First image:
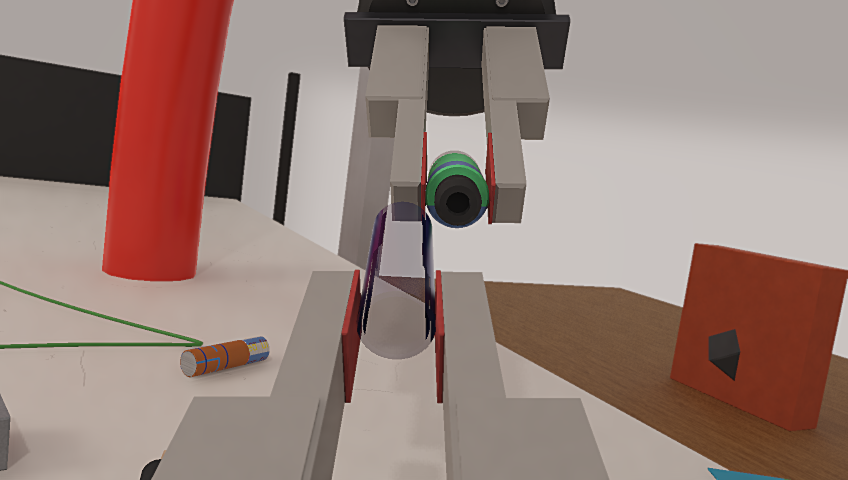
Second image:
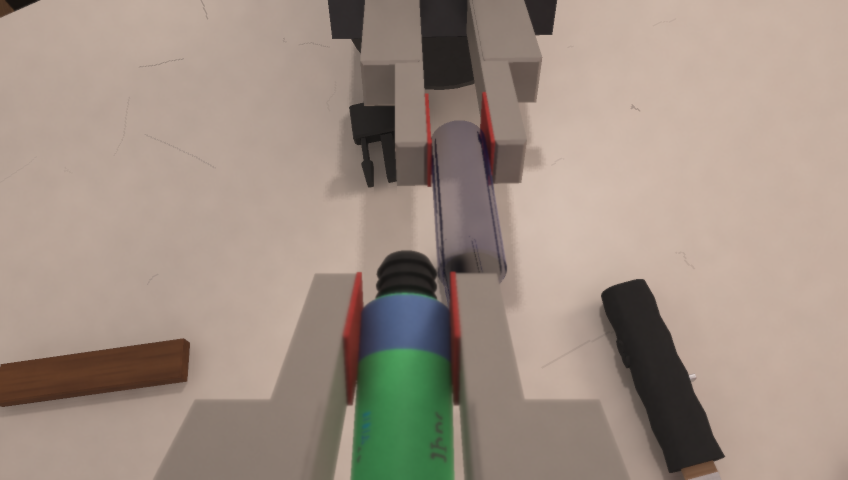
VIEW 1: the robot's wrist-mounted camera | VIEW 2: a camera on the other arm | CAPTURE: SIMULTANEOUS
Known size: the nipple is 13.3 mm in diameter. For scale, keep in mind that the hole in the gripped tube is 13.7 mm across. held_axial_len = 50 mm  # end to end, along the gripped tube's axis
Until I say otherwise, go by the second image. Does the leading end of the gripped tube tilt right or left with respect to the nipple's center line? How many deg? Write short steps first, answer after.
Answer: Leading end at x=472, y=272
50 mm back along its center line: x=457, y=144
If it were straight, that would be at x=465, y=117
The difference has a component of 6.8 px left
At about 3.55 px/mm, that's 6.8 / 3.55 = 1.9 mm
Its rear end leans asin(1.9 / 50) = 2° that way, so its leading end points right
=> 2° right
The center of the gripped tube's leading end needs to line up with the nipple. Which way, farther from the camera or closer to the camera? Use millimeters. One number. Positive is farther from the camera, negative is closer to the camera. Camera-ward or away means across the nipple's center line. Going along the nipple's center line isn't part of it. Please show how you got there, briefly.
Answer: Leading end at x=472, y=272, nipple at x=407, y=263
Gap along the axis ≈ 1.7 mm
Pushed straight on, it lands at x=472, y=278
Its miss has a component of 16.4 px farther from the camera
Scale that way ≈ 2.28 px/mm
Offset = 16.4 / 2.28 = 7.2 mm
=> -7.2
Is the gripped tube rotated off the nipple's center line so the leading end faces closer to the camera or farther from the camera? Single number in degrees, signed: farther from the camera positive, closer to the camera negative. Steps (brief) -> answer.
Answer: Leading end at x=472, y=272
50 mm back along its center line: x=457, y=144
If it were straight, that would be at x=465, y=117
The difference has a component of 24.6 px farther from the camera
At about 2.48 px/mm, that's 24.6 / 2.48 = 9.9 mm
Its rear end leans asin(9.9 / 50) = 11° that way, so its leading end points closer to the camera
=> -11
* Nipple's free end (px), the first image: x=458, y=204
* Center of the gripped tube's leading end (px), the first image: x=402, y=228
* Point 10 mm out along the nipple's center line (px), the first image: x=459, y=210
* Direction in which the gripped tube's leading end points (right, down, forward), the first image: [-0.01, -0.41, 0.91]
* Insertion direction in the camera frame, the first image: [0.02, -0.22, 0.97]
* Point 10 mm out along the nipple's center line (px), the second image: x=407, y=226
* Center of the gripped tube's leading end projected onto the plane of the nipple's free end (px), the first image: x=403, y=227
